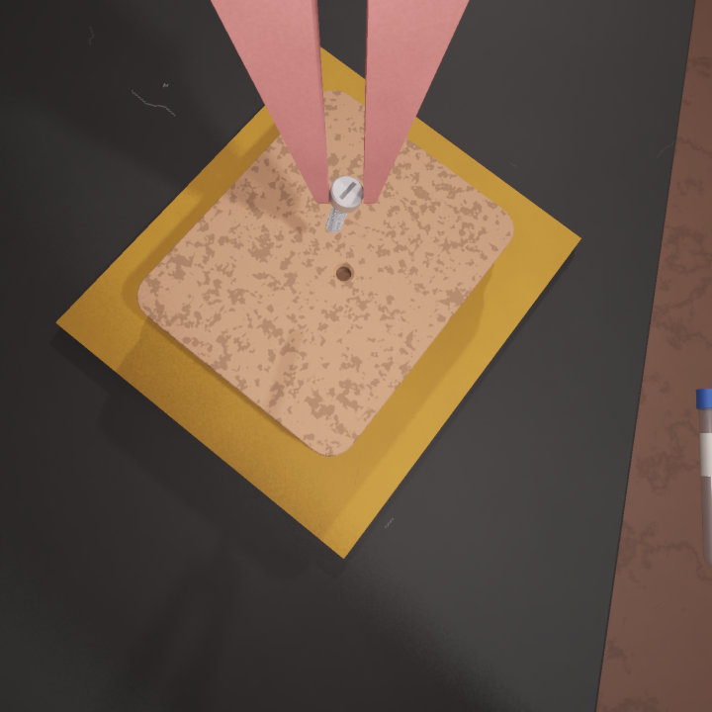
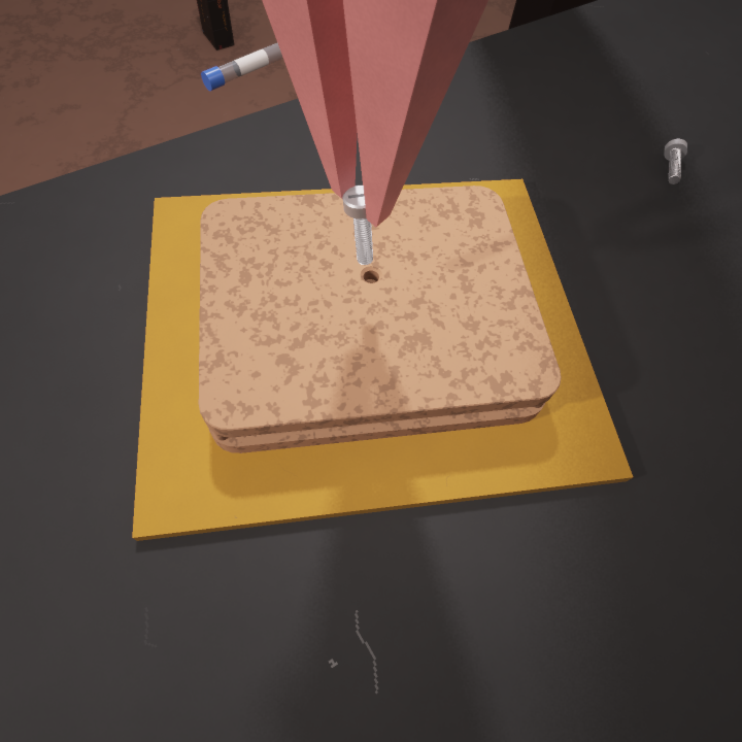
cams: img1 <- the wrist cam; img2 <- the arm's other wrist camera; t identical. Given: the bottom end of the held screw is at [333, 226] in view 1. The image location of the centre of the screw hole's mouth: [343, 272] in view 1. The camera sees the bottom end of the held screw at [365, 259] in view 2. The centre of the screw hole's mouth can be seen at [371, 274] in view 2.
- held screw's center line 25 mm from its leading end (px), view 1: [346, 194]
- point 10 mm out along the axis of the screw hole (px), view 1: [344, 264]
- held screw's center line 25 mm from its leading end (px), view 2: [360, 202]
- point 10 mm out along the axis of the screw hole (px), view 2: [373, 258]
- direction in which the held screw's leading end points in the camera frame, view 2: [0.05, 0.57, 0.82]
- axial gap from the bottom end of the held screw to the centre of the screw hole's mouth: 22 mm
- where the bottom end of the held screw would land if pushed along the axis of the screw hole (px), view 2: [362, 296]
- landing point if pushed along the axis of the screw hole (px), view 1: [331, 249]
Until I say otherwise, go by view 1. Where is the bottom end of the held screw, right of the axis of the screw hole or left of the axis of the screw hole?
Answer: left
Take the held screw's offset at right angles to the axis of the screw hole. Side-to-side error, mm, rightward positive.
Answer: -6 mm
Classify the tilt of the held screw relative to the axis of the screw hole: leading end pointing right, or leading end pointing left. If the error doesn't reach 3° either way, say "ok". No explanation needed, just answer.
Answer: left
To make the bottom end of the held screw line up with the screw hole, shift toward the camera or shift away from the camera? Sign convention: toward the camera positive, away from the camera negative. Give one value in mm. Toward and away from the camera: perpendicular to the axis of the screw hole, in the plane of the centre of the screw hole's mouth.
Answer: 10
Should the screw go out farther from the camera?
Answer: No
